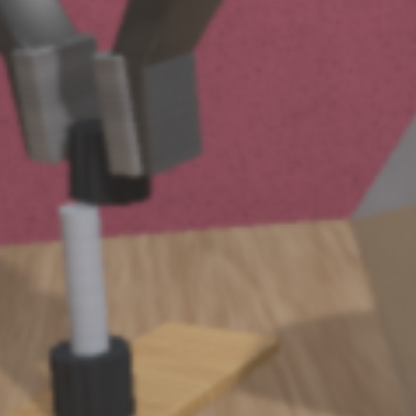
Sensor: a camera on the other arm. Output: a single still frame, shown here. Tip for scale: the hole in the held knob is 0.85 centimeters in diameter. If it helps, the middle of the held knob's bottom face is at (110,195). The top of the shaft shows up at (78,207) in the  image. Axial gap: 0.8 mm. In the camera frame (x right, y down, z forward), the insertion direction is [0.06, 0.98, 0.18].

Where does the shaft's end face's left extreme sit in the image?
(59,209)
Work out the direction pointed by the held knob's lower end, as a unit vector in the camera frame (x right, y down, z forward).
[-0.01, 0.98, 0.21]
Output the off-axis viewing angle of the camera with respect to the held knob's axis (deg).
75
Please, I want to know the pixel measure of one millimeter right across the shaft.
4.7
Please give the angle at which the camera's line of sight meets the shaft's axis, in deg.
77
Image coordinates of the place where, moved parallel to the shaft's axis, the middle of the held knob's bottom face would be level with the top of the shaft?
(110,199)
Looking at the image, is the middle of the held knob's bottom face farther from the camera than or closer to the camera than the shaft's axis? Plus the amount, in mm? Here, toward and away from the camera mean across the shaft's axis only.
Hard to tell from this view: probably between 1.0 mm farther and 16.0 mm farther. A closer look or another angle would help.
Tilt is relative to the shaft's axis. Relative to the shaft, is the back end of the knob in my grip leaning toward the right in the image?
Yes
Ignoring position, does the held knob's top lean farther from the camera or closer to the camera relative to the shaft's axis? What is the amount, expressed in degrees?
2 degrees closer
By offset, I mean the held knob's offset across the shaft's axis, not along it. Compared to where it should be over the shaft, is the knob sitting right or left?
right
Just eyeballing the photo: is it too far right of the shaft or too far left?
It's too far right.
